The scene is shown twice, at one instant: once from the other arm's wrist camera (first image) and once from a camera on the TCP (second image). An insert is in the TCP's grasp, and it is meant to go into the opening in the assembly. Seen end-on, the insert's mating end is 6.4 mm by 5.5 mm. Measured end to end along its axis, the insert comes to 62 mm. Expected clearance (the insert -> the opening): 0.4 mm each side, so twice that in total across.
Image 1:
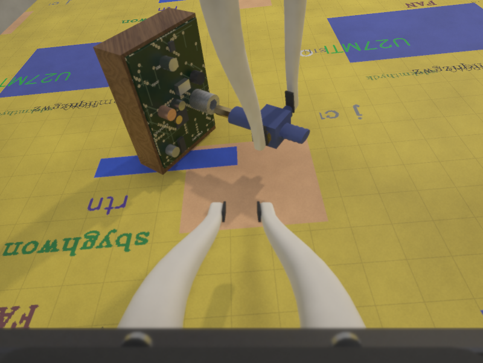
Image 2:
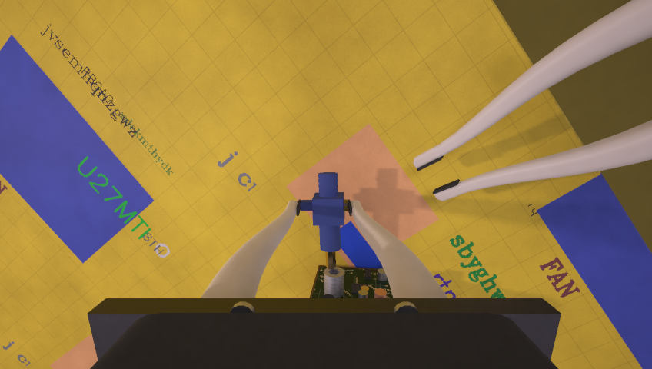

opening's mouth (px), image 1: (213, 104)
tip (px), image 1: (217, 109)
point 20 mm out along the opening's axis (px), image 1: (239, 113)
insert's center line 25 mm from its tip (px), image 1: (250, 119)
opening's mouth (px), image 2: (334, 271)
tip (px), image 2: (331, 266)
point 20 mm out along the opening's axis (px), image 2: (334, 242)
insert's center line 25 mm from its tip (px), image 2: (329, 230)
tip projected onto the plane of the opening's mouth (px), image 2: (331, 267)
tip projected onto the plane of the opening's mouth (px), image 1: (216, 109)
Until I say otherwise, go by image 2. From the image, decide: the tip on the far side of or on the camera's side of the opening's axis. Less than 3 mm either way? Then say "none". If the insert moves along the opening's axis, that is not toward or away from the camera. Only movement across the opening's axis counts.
far side
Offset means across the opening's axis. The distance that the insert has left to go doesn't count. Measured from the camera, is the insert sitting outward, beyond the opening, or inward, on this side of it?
Outward
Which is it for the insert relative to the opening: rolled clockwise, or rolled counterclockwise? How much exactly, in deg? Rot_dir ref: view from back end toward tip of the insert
Hard to tell from this view: probably between 10° clockwise and 18° counterclockwise. A closer look or another angle would help.
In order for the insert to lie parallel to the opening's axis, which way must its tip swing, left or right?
left
